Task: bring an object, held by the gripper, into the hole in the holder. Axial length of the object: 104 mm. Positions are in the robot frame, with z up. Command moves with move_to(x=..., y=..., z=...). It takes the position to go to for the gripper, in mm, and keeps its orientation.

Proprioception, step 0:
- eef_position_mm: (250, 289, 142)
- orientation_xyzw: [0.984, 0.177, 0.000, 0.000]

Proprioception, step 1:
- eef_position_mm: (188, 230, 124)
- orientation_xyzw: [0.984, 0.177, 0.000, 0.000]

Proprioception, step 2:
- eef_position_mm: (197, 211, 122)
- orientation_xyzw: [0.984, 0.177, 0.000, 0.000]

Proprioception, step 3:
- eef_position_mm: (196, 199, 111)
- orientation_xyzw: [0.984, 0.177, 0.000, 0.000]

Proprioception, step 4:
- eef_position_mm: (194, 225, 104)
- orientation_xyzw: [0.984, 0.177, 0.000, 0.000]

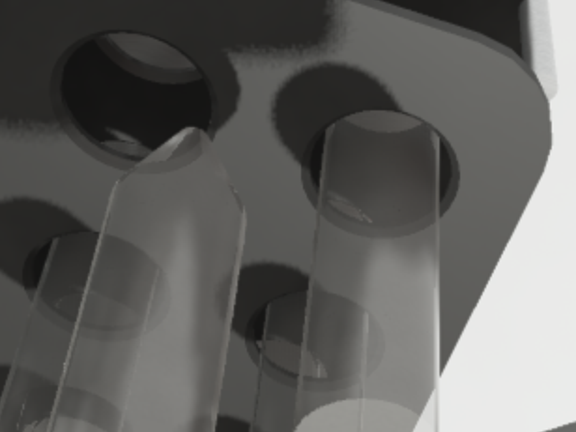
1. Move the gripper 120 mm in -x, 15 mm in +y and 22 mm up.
move_to(x=74, y=240, z=126)

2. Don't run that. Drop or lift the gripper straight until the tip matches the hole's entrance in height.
move_to(x=194, y=225, z=96)

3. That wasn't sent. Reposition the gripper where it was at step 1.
move_to(x=188, y=230, z=124)
